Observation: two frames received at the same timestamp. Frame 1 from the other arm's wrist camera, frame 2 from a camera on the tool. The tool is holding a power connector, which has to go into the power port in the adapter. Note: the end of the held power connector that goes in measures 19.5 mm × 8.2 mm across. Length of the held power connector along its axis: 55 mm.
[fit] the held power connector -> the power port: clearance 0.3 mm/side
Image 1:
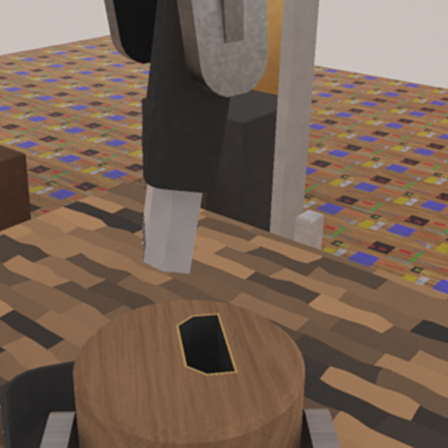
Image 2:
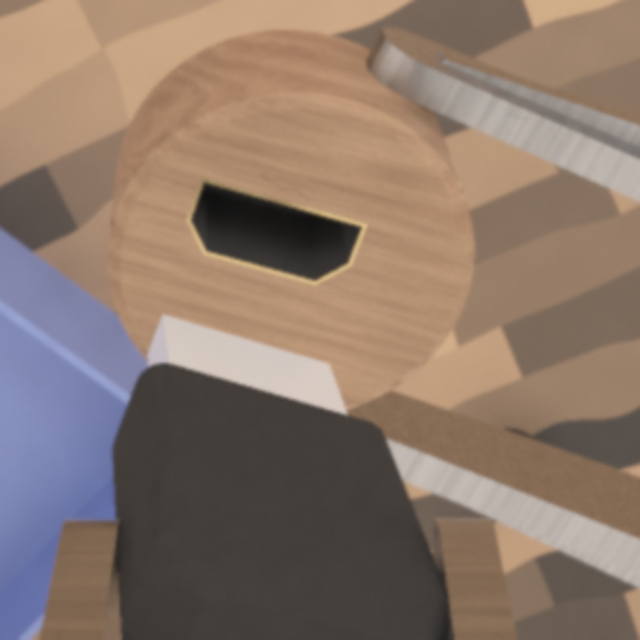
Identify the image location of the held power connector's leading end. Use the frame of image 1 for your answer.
[164, 247]
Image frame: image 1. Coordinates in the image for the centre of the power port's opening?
[204, 343]
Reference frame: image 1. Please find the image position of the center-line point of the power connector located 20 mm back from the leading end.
[177, 149]
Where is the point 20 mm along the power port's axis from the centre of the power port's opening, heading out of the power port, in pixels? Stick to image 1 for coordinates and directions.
[203, 254]
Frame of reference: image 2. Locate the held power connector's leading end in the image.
[233, 371]
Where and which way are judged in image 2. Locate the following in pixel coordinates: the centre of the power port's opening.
[272, 235]
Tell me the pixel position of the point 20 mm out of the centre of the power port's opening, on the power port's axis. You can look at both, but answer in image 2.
[280, 319]
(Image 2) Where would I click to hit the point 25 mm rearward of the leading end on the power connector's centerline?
[258, 481]
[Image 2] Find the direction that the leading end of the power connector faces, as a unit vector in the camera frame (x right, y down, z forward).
[-0.13, -0.24, 0.96]
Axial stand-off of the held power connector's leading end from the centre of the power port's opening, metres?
0.0207 m
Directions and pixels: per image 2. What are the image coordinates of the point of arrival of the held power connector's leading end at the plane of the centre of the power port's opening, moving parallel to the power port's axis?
[230, 280]
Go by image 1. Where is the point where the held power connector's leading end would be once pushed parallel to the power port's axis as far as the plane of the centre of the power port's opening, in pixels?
[166, 338]
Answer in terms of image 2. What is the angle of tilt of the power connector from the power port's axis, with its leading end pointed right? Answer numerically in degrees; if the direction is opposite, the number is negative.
-5
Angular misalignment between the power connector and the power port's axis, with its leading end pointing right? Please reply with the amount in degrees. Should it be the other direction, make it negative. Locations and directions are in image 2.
-5
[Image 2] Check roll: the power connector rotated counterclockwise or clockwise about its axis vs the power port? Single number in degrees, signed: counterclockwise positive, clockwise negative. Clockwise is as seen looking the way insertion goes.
-3
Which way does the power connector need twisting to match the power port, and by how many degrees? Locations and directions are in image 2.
Counterclockwise, 3°
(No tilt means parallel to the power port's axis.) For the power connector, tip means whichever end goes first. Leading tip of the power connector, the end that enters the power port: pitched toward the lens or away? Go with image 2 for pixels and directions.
Away
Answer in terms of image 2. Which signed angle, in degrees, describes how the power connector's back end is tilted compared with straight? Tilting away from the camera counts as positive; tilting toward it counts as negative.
-7°
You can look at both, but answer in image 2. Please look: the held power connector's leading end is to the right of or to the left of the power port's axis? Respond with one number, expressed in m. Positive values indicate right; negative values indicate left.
-0.0054
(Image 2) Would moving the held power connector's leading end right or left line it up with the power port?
Right
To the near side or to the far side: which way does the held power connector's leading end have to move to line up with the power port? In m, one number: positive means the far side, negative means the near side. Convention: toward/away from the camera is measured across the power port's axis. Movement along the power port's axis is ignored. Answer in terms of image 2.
-0.0057
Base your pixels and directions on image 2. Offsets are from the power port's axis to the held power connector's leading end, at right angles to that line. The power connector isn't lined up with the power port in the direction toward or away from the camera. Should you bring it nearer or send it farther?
Nearer
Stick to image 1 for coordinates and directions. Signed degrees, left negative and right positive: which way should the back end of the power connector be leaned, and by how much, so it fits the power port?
-8°
